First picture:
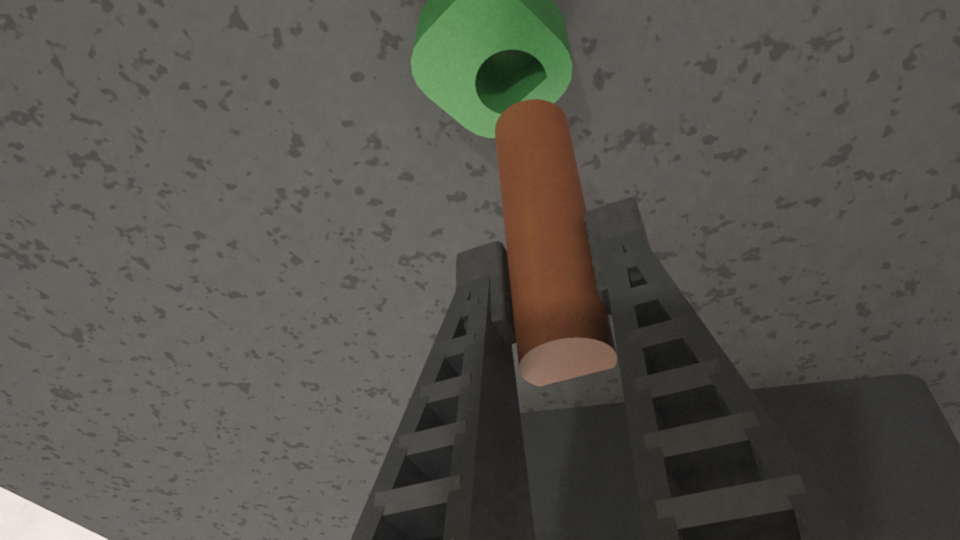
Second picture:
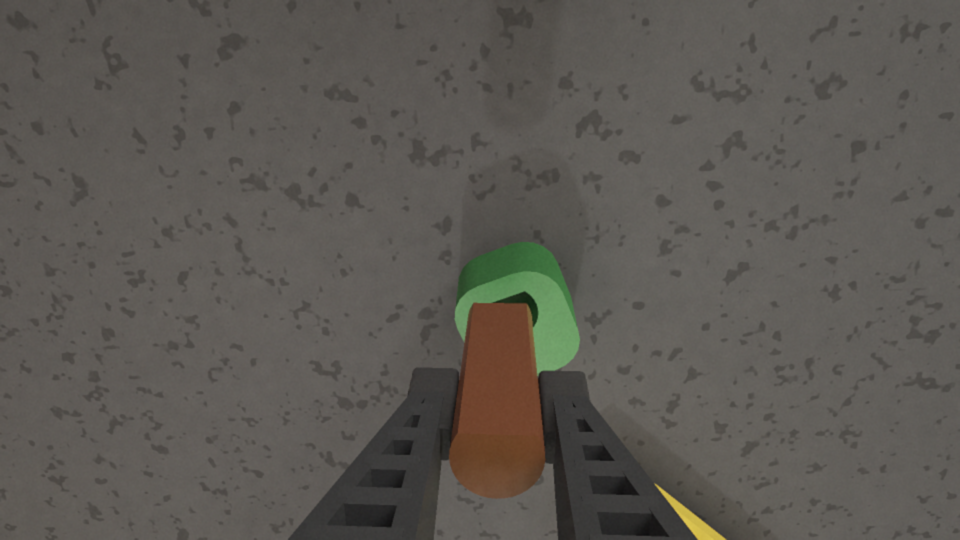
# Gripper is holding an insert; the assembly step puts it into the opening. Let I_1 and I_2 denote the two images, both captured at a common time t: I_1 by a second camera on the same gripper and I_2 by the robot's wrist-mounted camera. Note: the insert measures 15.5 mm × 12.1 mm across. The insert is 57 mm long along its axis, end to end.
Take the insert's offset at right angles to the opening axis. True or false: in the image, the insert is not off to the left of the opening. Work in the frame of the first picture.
True

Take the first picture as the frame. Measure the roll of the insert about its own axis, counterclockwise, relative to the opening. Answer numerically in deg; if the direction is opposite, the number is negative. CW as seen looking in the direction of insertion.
-22

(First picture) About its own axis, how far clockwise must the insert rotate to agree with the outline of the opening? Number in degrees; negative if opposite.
-22

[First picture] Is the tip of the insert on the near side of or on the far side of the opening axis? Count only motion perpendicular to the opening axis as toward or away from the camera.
far side

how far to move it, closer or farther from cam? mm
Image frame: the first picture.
closer, 4.2 mm

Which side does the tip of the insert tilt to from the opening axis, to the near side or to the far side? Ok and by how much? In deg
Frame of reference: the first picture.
7 degrees to the near side

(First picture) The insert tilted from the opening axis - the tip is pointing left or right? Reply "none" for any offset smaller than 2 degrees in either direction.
left
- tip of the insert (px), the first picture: x=531, y=129
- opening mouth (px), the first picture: x=511, y=83
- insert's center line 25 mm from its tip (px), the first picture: x=544, y=215
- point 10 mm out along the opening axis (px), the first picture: x=511, y=107
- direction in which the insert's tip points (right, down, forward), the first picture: [-0.04, -0.78, 0.62]
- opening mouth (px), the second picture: x=507, y=313
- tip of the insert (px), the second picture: x=499, y=320
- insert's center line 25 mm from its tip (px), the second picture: x=498, y=367
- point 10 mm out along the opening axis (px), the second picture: x=508, y=334
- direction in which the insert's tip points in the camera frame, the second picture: [0.05, -0.32, 0.94]
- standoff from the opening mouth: 12.2 mm
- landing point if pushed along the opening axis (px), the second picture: x=499, y=295
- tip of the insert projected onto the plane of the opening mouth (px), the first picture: x=529, y=99
